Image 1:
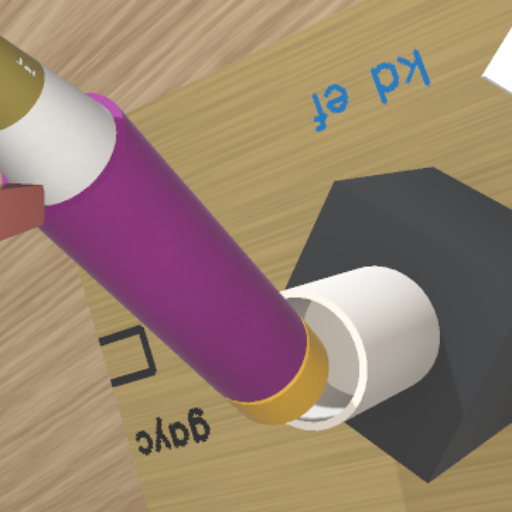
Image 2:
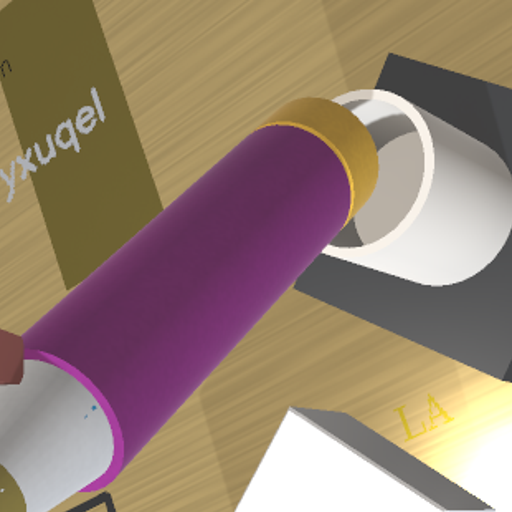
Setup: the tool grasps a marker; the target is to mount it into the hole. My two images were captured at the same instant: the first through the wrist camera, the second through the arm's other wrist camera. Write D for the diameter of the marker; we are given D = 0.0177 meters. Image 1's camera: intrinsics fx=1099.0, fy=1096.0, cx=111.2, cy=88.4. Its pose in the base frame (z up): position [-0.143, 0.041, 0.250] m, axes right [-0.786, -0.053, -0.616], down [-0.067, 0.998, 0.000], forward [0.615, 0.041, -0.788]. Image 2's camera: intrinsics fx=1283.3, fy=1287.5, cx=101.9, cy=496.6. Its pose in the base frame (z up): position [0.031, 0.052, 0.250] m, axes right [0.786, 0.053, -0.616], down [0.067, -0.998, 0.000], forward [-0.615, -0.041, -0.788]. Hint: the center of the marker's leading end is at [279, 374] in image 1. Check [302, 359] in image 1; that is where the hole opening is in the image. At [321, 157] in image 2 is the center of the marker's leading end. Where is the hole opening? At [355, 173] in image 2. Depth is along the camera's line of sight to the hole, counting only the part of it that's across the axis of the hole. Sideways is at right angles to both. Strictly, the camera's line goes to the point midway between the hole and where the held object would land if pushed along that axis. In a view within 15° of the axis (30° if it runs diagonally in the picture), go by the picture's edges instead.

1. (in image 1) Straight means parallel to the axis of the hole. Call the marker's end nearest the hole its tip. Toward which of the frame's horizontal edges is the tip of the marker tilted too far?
Toward the bottom edge
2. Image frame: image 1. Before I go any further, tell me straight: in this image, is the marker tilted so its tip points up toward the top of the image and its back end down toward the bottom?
No
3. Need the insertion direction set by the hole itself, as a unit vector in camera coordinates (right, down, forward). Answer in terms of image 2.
[0.62, 0.00, 0.79]
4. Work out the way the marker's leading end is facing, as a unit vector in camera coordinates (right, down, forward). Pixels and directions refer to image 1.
[0.49, 0.57, 0.66]
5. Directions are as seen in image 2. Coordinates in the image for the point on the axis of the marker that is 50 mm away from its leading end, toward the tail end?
[140, 335]
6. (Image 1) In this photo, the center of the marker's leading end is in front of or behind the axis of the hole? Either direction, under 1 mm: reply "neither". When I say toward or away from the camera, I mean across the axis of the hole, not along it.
neither
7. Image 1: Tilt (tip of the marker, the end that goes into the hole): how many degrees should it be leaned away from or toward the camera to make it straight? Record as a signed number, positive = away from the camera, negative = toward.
-19°
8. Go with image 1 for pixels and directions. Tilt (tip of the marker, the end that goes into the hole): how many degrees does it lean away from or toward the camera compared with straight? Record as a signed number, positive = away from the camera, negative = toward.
19°
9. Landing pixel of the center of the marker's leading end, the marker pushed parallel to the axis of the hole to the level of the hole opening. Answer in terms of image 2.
[351, 170]
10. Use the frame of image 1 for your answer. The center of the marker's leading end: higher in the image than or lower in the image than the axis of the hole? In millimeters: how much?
lower, 0.9 mm
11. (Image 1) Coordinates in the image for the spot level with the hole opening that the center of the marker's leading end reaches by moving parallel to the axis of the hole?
[305, 363]
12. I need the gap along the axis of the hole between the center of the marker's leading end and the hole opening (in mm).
9.0 mm
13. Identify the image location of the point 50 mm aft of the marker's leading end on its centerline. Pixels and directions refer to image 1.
[134, 225]
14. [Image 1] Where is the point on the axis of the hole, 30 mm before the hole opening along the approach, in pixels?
[205, 398]
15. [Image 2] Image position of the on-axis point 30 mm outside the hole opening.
[245, 126]
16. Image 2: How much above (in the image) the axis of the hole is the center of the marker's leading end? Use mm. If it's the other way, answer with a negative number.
0.2
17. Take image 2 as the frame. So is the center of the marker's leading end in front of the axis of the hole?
no
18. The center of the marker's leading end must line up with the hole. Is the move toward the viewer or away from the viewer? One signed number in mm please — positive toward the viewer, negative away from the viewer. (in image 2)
0.9
